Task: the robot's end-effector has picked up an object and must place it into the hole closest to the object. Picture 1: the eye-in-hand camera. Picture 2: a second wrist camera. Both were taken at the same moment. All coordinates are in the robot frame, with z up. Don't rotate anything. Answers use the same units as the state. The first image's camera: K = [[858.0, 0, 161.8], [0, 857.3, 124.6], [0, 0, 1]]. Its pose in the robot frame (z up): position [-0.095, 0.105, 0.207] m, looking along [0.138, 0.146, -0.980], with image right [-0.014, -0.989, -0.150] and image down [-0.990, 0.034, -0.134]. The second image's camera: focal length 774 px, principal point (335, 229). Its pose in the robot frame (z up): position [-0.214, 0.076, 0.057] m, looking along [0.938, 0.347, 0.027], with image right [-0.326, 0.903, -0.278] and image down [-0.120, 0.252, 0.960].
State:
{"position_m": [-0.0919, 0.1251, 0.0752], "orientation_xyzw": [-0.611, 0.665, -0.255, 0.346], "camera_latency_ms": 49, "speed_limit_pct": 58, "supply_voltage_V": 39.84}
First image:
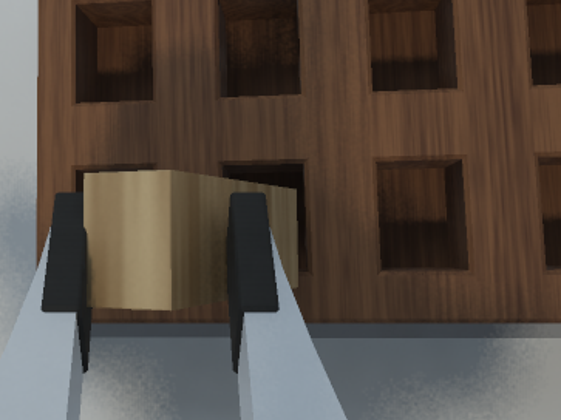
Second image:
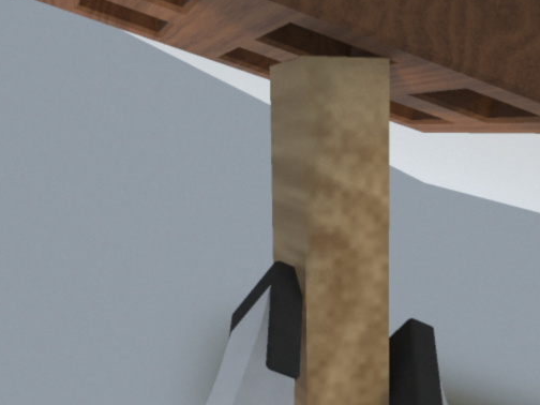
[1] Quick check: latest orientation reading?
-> [-0.611, 0.665, -0.255, 0.346]

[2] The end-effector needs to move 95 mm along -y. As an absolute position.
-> [-0.0919, 0.0301, 0.0752]
